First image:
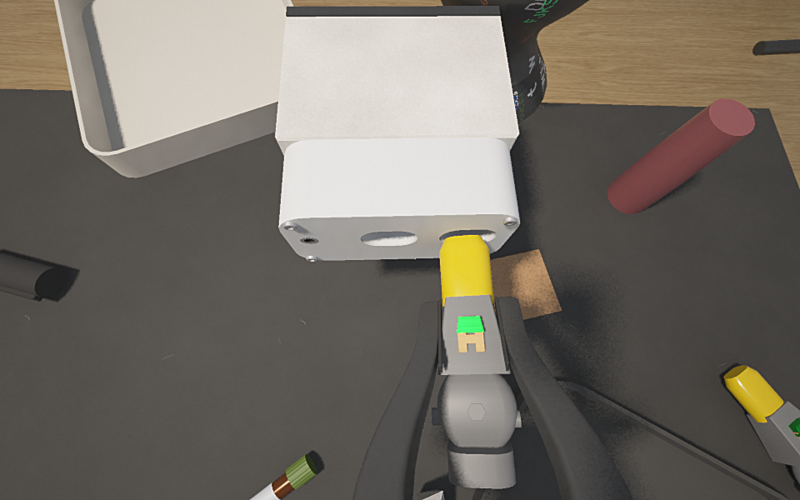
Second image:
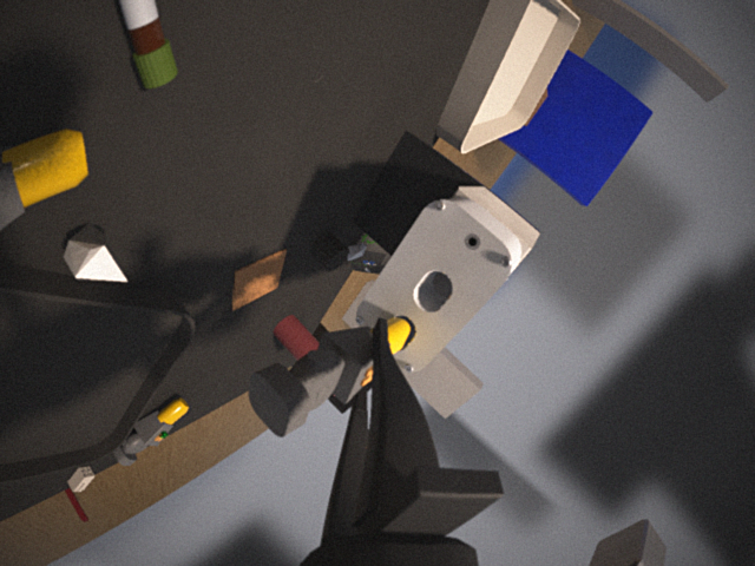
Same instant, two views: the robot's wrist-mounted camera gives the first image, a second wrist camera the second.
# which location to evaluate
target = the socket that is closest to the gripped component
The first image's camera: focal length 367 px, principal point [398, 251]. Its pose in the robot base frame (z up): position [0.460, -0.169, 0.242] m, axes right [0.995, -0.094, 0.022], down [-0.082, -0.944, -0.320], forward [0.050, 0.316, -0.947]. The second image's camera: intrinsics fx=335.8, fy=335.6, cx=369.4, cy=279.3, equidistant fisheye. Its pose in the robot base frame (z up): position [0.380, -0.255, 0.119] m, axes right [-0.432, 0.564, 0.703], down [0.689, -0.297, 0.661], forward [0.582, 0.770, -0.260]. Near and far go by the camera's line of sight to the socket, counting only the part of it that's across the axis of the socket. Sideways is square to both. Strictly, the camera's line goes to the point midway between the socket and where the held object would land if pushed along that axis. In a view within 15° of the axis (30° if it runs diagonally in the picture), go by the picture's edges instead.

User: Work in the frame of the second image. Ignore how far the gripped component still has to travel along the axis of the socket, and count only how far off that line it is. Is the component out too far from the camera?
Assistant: No
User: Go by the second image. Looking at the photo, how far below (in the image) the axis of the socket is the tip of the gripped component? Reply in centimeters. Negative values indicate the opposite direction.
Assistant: -0.03
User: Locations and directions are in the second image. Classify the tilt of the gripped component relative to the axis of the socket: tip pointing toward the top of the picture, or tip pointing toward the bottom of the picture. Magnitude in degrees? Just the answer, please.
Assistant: 5° down
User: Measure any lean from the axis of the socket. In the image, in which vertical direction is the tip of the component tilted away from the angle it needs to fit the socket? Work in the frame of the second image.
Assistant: Down
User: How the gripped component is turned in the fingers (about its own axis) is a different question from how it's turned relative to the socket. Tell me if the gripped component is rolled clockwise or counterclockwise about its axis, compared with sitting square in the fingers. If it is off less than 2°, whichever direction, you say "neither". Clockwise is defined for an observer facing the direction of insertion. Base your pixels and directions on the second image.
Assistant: neither
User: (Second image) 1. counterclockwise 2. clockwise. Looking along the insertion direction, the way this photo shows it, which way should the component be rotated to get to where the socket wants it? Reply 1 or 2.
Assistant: 2
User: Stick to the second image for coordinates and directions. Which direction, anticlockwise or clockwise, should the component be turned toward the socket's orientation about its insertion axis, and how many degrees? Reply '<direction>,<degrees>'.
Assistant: clockwise,12
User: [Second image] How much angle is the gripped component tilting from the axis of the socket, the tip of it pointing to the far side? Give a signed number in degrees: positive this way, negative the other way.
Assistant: -1
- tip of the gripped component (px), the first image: [462, 238]
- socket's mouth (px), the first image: [467, 237]
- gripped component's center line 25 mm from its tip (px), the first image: [467, 300]
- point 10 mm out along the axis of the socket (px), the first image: [470, 260]
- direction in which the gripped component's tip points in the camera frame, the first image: [-0.04, -0.97, 0.23]
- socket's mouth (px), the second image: [398, 333]
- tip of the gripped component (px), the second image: [400, 331]
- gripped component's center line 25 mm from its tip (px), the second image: [372, 348]
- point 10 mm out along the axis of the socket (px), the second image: [389, 340]
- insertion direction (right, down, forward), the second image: [0.54, -0.25, 0.81]
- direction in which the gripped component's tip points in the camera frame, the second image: [0.60, -0.20, 0.78]
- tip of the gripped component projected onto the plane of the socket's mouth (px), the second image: [400, 330]
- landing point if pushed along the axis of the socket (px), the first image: [462, 237]
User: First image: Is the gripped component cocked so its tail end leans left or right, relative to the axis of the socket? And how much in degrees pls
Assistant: 1° left
